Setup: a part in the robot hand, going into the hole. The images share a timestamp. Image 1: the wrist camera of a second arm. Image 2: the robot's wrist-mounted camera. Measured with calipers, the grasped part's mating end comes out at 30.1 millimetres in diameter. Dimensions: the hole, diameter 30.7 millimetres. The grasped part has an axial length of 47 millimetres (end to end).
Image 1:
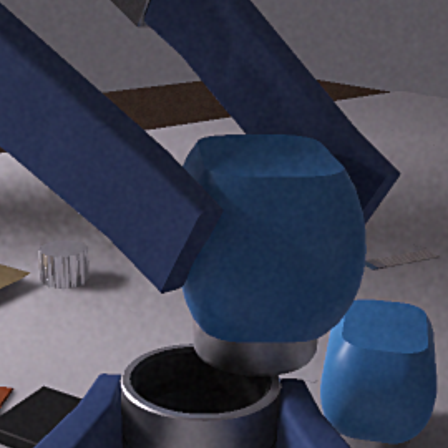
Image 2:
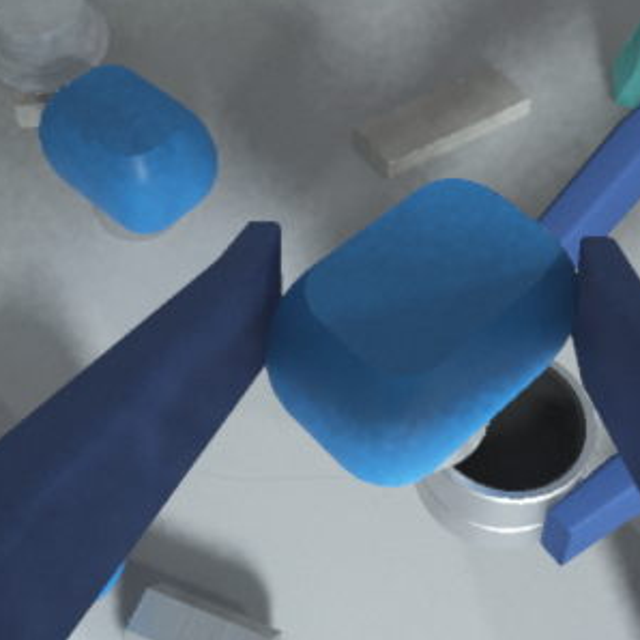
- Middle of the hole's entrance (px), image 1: (200, 377)
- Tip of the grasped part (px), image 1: (254, 348)
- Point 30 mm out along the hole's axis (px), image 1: (203, 253)
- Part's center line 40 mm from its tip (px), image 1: (263, 187)
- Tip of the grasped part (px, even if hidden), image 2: (415, 408)
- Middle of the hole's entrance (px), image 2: (506, 417)
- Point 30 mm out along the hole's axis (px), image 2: (526, 336)
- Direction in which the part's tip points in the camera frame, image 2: [0.00, 0.66, 0.75]
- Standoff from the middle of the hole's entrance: 1.1 mm
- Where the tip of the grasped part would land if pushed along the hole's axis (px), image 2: (415, 410)
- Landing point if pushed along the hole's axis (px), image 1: (253, 352)
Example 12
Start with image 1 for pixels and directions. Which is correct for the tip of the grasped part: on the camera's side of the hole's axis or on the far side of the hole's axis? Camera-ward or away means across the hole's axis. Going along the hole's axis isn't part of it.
Far side
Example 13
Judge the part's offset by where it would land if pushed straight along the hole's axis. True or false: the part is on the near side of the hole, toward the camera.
False
